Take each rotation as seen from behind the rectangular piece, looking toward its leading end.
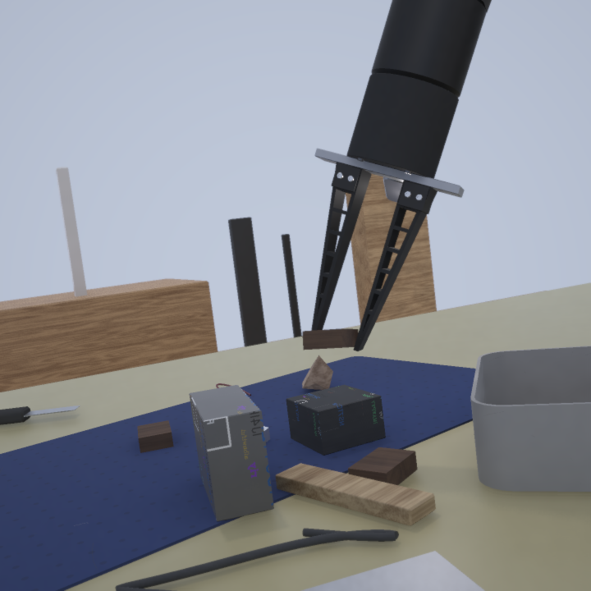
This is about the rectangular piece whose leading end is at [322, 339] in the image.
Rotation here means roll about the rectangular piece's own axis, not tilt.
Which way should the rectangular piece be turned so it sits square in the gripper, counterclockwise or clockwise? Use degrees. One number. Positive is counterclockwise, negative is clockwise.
23
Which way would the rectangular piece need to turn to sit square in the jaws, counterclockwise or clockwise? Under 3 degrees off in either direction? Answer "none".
Counterclockwise
